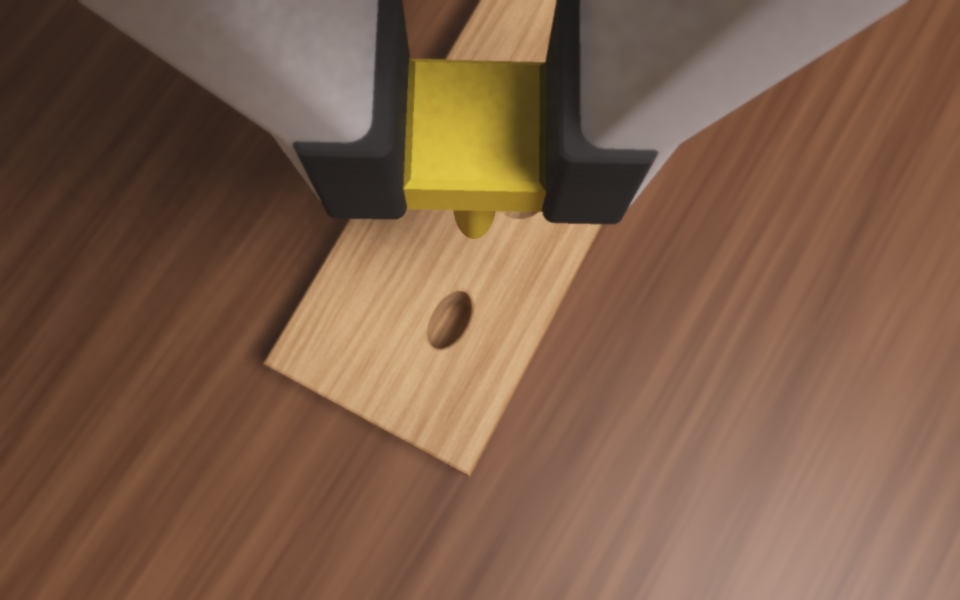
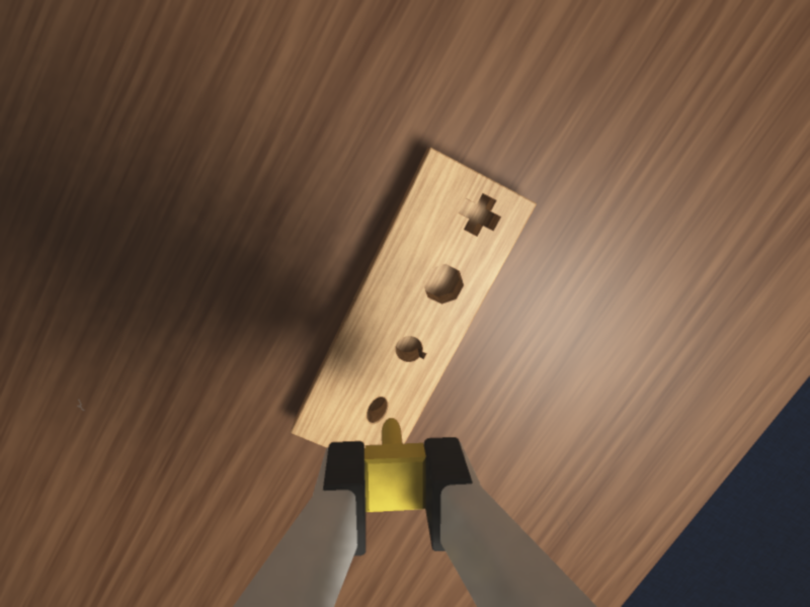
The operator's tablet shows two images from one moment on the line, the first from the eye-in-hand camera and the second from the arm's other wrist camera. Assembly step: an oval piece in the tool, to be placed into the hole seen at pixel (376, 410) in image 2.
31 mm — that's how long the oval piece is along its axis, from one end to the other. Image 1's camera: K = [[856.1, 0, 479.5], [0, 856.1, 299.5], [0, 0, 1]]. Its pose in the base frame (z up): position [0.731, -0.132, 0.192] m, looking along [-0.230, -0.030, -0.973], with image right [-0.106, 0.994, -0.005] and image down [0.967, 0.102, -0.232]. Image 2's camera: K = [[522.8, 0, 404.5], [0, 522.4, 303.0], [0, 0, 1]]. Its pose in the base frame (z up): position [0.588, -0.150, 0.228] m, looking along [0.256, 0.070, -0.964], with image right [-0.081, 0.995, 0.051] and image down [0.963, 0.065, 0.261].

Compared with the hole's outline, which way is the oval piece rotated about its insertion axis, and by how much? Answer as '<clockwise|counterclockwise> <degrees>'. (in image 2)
counterclockwise 27

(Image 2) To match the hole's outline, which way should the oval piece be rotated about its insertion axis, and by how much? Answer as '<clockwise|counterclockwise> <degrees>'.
clockwise 27

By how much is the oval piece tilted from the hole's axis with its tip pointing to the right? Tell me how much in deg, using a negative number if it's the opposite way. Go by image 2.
-1

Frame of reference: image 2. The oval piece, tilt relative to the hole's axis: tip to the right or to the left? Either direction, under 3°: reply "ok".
ok

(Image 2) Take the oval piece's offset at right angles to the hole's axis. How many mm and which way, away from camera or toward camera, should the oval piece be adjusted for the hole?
11 mm away from the camera.

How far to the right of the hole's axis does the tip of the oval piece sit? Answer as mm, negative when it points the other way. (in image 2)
6
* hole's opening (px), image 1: (449, 319)
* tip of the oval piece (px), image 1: (474, 201)
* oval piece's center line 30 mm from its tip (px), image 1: (476, 125)
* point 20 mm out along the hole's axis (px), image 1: (445, 296)
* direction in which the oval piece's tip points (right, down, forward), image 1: [-0.01, 0.22, 0.98]
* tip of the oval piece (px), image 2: (391, 434)
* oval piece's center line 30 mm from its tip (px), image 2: (395, 483)
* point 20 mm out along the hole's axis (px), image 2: (376, 432)
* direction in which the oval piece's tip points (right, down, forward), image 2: [-0.07, -0.27, 0.96]
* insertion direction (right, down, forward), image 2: [-0.05, -0.26, 0.96]
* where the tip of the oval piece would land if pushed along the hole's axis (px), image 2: (388, 386)
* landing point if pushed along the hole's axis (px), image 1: (476, 268)
